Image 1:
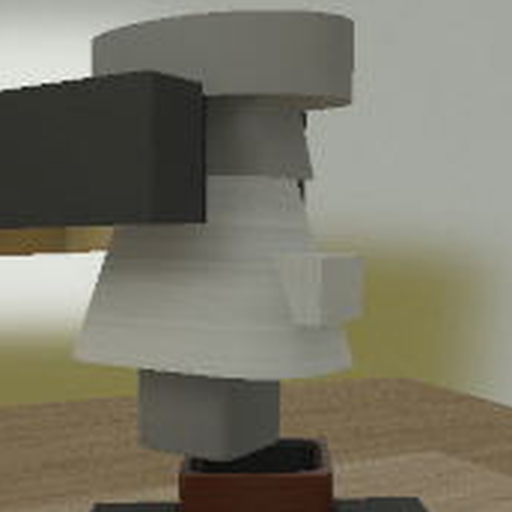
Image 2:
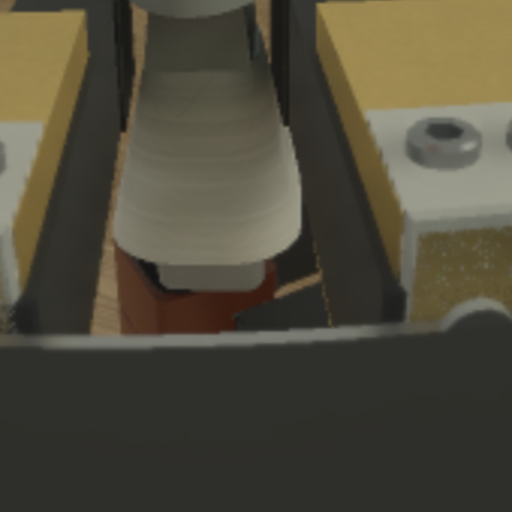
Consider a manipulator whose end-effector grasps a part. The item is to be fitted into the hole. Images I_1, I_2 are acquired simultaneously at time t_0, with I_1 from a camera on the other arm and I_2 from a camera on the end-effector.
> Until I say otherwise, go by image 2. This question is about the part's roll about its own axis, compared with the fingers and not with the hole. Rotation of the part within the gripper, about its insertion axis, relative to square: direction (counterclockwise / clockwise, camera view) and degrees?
clockwise, 5.2°

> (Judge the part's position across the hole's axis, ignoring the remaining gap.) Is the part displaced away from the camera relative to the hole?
No

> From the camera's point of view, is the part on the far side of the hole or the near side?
The near side

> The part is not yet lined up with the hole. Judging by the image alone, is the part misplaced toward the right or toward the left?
Toward the right

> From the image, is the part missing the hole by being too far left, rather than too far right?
No

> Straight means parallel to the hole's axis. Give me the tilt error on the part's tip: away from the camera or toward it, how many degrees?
Toward the camera, 2.1°

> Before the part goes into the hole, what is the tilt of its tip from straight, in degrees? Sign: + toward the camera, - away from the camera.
+2.1°

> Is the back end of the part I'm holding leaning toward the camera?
No.

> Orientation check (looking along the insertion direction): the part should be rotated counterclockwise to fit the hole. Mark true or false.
True
